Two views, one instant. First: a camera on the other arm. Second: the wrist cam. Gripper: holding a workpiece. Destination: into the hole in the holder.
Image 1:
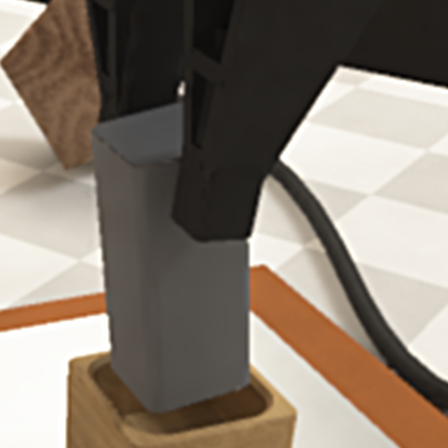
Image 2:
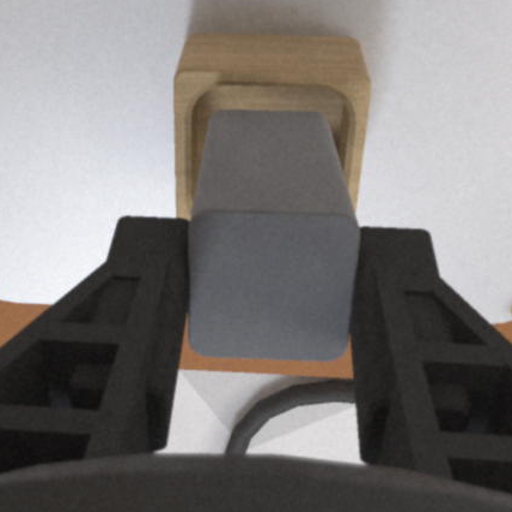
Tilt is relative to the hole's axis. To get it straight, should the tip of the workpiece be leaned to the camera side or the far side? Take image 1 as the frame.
Lean it 3° to the camera side.

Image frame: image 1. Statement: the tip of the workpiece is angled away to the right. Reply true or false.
true

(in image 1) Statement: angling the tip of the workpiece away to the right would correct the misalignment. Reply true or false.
false

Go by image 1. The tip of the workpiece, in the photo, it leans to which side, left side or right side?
right
